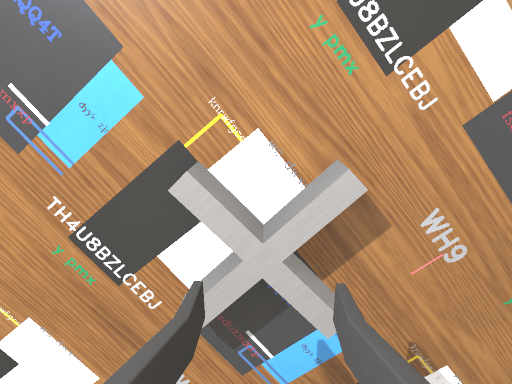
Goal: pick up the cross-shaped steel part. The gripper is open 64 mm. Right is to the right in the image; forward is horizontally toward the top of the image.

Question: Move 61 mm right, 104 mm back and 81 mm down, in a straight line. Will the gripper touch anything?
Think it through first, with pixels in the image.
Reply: Path of the gripper's tip: (268, 301) to (340, 349)
Height above the table: 91 mm to 9 mm
Nothing is in the way.
Answer: No
